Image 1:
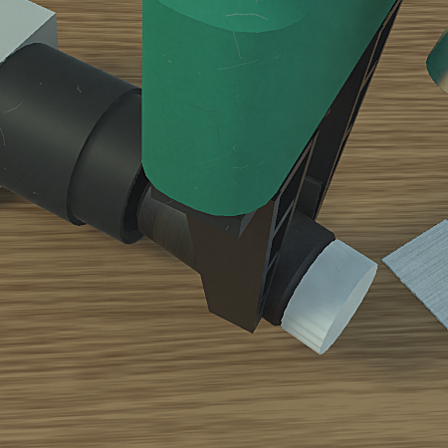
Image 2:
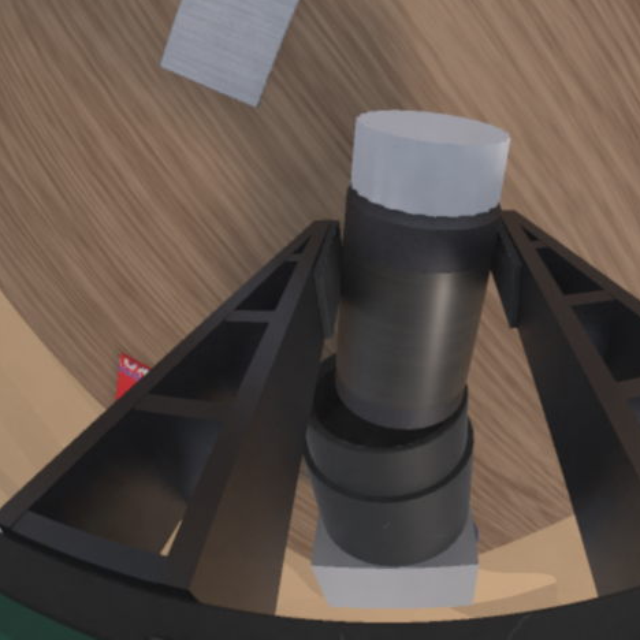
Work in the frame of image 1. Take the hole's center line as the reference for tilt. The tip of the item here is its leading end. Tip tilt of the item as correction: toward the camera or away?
As correction, the tip should be tilted 5° toward the camera.
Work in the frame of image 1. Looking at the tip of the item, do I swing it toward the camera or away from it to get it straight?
Toward
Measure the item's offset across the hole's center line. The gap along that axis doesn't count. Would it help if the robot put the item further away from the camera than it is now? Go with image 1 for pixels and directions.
Yes
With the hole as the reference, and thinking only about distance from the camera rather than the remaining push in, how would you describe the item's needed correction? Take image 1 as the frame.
Further from the camera
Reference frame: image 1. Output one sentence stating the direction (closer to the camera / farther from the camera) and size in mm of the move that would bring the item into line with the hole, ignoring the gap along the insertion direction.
Move it 6.5 mm farther from the camera.
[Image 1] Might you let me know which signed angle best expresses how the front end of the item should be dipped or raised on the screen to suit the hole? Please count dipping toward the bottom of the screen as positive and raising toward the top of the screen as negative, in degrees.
+7°
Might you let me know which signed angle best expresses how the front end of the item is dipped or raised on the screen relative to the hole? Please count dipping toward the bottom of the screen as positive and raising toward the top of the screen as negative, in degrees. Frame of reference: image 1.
-7°
